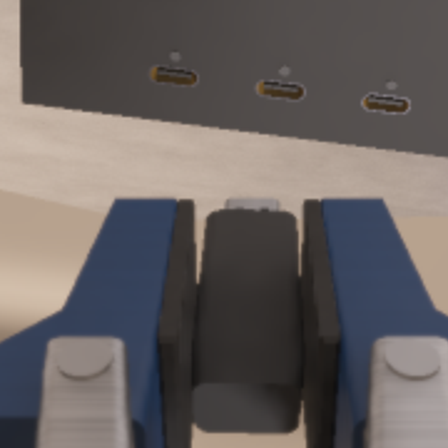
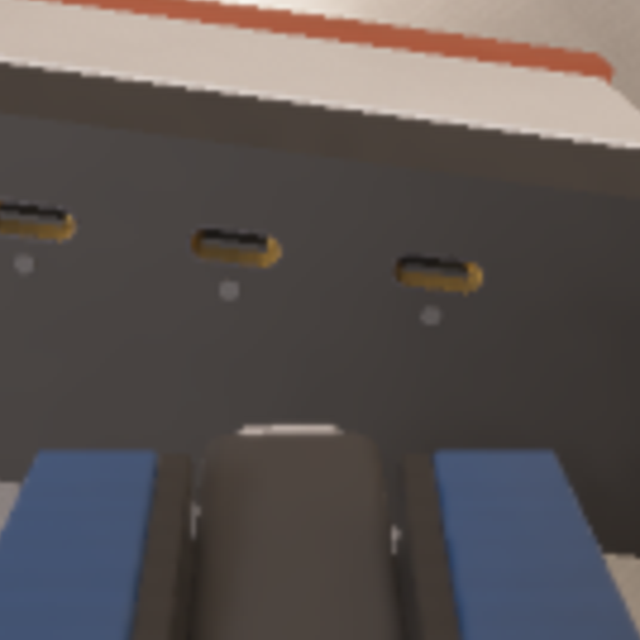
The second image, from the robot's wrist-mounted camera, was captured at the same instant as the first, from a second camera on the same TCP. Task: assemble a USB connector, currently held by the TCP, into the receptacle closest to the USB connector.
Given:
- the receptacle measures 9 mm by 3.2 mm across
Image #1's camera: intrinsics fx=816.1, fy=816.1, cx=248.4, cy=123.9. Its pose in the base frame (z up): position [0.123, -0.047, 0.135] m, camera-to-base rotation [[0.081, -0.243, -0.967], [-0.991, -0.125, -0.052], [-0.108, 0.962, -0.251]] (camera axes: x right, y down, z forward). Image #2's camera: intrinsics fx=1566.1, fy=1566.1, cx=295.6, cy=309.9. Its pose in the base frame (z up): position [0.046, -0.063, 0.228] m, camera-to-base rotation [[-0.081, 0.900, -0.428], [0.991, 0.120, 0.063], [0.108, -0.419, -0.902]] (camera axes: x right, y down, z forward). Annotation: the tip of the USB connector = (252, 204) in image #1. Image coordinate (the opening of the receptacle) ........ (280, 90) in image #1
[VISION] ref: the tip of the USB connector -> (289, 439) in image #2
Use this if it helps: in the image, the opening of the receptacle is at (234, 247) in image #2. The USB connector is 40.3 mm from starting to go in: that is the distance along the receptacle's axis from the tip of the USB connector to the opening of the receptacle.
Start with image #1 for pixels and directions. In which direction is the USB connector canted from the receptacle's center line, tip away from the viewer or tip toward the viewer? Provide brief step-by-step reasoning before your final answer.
If it were straight, the USB connector would be seen about 37° from end-on
It's seen about 35° from end-on
Its rear end leans 37 - 35 = 2° toward the viewer, so its tip points away from the viewer
So: away

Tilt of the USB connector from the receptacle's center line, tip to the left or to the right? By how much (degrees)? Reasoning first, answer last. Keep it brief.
Tip at (252, 204)
30 mm back along its center line: (248, 352)
If it were straight, that would be at (249, 361)
The difference has a component of 0.6 px to the left
At about 8.65 px/mm, that's 0.6 / 8.65 = 0.1 mm
Its rear end leans asin(0.1 / 30) = 0° that way
So: 0 degrees

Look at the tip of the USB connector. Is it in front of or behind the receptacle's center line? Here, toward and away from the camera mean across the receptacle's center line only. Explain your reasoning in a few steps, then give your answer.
Image #1: tip at (252, 204), receptacle at (280, 90)
Image #2: tip at (289, 439), receptacle at (234, 247)
Let g be the gap along the axis, d the offset away from image #1's camera, and s the offset to the right in image #1
s ≈ -4.9 mm
In image #1 it looks 16.6 mm out along the axis: 0.49 g + 0.87 d + 0.03 s = 16.6
In image #2 it looks 14.2 mm out along the axis: 0.28 g - 0.95 d + 0.1 s = 14.2
Solving: g = 40.5 mm, d = -3.5 mm
So: in front

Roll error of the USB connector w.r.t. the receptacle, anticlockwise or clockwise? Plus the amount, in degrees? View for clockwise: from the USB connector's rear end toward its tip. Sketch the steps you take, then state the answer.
Across its tip, its midline runs from (224, 203) to (280, 204)
Matched to the receptacle, that would run from (224, 200) to (279, 207)
So it's rolled about 8° anticlockwise
So: anticlockwise, 8 degrees
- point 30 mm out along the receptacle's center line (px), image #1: (283, 182)
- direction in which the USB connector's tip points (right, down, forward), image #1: [0.02, -0.49, 0.87]
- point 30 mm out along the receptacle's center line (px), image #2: (227, 351)
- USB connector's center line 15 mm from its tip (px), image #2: (292, 538)
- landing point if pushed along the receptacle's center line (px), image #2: (284, 279)
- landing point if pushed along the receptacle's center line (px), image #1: (254, 74)

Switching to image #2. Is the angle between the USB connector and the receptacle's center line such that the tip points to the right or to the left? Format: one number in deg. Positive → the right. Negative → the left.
0
